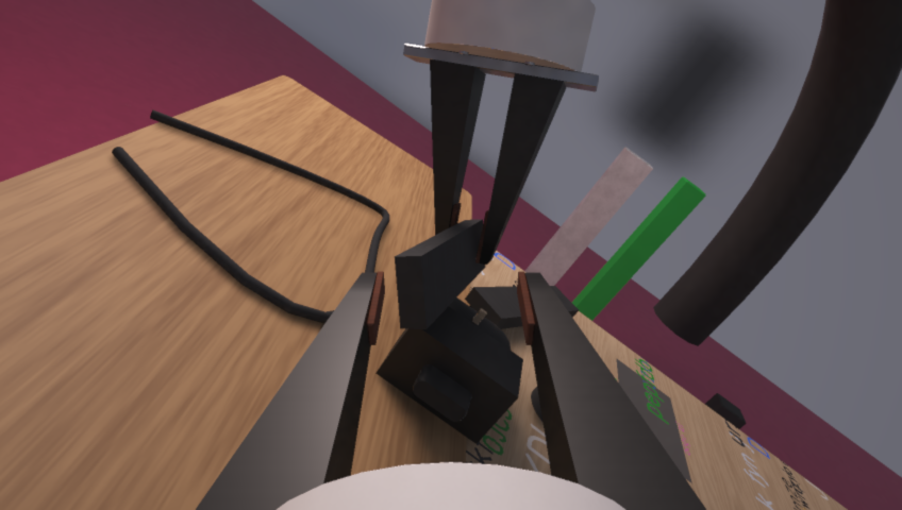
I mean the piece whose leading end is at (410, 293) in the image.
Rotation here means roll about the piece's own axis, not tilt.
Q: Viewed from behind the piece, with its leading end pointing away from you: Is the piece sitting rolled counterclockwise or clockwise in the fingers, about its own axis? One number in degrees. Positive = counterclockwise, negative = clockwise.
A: -15
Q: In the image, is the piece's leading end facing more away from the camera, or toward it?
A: toward
